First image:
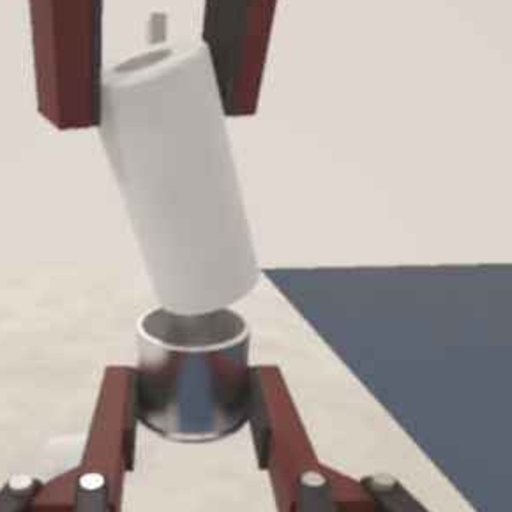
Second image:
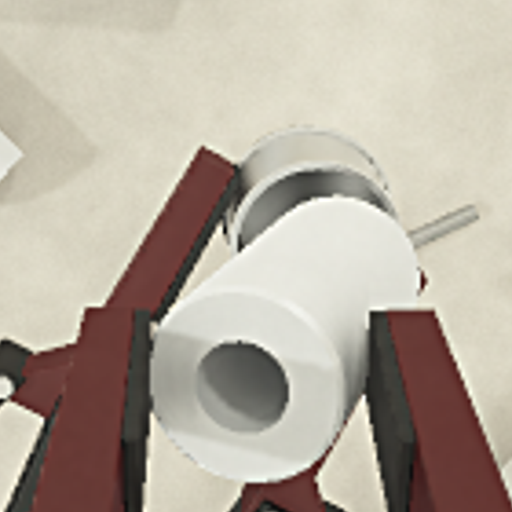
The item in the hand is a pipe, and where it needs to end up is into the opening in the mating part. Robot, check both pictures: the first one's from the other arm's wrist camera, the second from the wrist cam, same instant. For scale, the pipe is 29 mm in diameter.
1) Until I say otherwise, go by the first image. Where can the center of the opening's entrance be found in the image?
[193, 323]
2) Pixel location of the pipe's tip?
[207, 283]
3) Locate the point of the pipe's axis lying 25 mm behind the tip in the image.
[182, 199]
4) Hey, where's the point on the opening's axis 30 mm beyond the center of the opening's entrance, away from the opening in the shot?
[194, 218]
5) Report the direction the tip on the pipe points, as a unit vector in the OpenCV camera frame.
[0.27, 0.76, 0.59]
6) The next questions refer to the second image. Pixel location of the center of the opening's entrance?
[316, 247]
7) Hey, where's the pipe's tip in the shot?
[338, 276]
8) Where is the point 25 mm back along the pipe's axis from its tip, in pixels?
[302, 317]
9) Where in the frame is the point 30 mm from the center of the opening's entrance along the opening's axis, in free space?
[329, 295]
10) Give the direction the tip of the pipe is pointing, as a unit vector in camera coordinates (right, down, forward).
[0.31, -0.30, 0.90]
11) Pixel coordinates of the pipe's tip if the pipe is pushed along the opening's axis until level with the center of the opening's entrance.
[333, 258]
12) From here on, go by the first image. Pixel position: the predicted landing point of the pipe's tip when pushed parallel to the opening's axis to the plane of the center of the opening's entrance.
[206, 324]
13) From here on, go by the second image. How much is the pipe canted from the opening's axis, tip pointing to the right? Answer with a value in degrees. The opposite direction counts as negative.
17
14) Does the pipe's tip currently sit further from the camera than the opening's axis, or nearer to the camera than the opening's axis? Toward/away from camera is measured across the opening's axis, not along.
further
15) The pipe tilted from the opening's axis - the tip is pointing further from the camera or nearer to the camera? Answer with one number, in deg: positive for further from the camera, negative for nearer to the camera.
6
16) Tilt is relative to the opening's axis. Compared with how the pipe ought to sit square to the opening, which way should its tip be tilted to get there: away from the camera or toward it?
Toward it
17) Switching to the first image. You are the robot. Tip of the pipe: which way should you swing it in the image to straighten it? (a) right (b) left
b
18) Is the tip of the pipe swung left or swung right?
It's swung right.
